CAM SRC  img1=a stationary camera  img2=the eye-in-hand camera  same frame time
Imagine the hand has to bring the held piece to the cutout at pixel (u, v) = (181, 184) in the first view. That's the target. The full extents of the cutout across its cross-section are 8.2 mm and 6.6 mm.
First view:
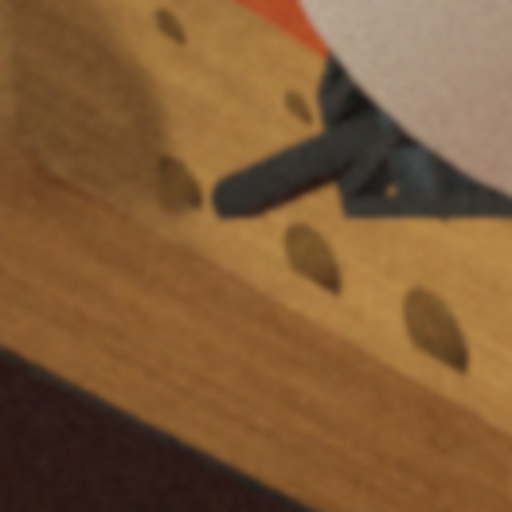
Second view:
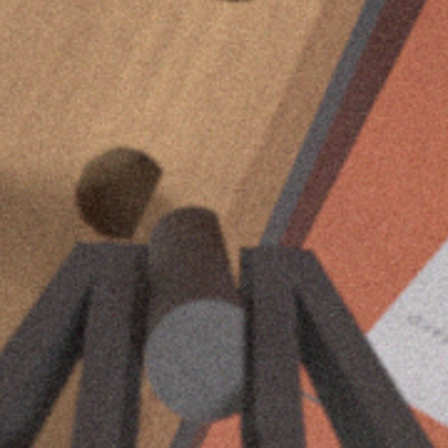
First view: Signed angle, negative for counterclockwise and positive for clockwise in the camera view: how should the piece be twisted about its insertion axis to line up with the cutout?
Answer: 24°
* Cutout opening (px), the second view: (121, 192)
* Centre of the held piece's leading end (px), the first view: (234, 203)
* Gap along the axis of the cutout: 10 mm
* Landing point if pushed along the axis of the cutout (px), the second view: (207, 257)
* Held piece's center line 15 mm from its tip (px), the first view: (311, 168)
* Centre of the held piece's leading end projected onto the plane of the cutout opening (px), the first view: (174, 237)
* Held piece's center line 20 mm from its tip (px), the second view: (200, 310)
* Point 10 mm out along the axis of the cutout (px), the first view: (242, 149)
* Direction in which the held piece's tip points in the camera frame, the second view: [-0.03, -0.06, 1.00]
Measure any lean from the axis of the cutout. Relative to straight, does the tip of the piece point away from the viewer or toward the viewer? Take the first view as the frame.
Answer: away
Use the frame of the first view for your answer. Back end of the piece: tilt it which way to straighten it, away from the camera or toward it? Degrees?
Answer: Away from the camera, 18°
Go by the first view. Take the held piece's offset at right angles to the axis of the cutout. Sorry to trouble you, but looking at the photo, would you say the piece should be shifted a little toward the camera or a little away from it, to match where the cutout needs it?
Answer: away
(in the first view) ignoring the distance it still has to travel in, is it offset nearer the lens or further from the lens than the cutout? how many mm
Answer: nearer the lens, 8 mm
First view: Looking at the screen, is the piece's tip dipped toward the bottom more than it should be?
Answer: No
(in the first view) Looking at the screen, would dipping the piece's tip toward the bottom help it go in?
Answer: Yes
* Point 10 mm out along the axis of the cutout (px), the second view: (99, 179)
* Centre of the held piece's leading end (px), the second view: (192, 249)
